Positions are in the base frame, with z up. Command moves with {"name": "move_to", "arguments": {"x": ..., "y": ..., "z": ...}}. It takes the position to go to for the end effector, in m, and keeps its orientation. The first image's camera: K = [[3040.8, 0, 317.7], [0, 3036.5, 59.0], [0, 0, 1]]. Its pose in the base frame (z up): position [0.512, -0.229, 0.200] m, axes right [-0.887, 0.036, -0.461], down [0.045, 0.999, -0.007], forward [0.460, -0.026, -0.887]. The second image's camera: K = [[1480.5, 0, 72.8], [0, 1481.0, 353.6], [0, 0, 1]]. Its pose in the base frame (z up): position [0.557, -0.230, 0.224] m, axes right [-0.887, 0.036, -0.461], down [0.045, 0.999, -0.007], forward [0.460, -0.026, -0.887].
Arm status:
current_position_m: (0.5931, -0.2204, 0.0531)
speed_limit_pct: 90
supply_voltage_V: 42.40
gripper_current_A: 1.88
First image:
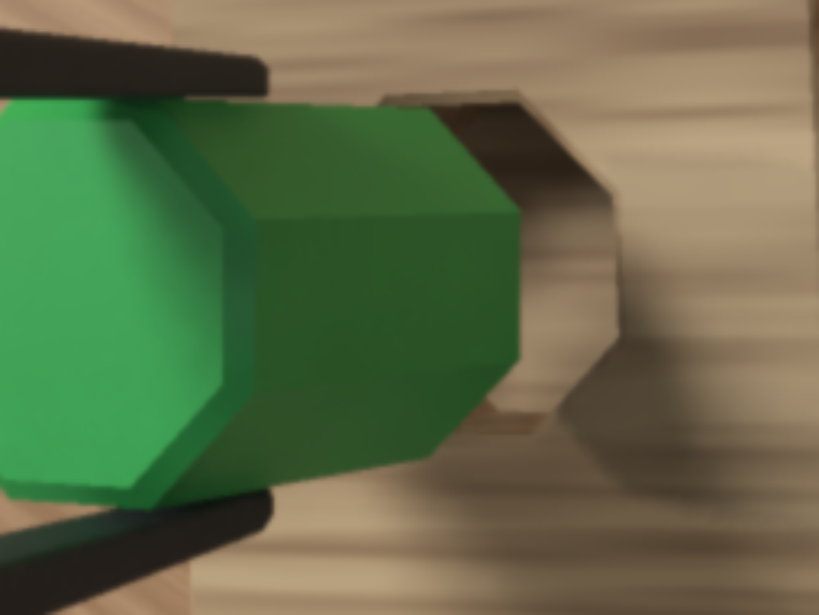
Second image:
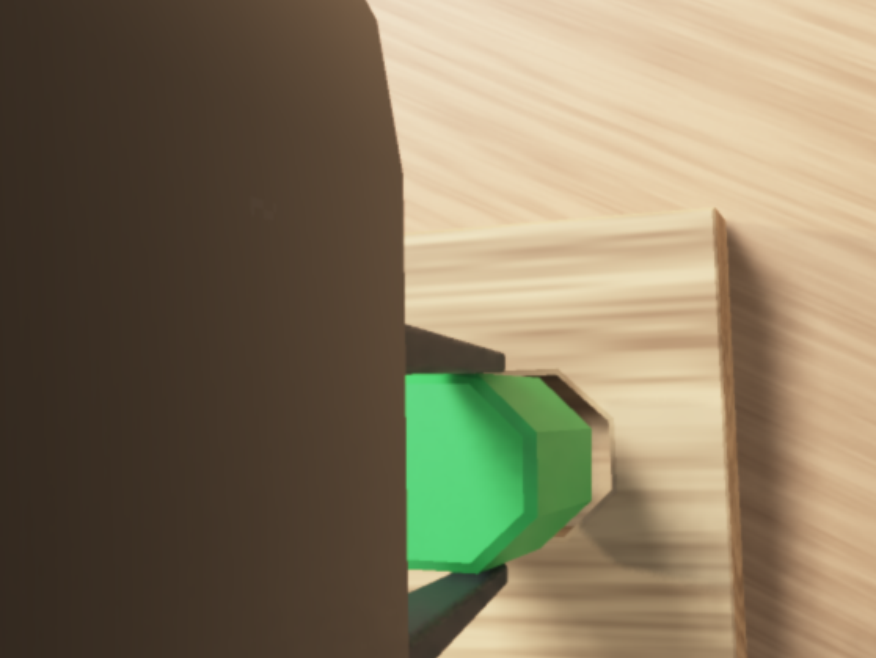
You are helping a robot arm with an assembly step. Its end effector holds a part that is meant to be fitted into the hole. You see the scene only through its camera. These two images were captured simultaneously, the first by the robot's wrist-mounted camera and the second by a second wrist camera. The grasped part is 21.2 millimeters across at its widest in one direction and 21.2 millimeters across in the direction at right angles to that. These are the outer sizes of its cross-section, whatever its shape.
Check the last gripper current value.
1.88 A
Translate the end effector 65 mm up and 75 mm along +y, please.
{"name": "move_to", "arguments": {"x": 0.5931, "y": -0.1454, "z": 0.1181}}
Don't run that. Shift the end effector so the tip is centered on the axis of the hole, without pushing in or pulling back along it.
{"name": "move_to", "arguments": {"x": 0.5931, "y": -0.2204, "z": 0.0531}}
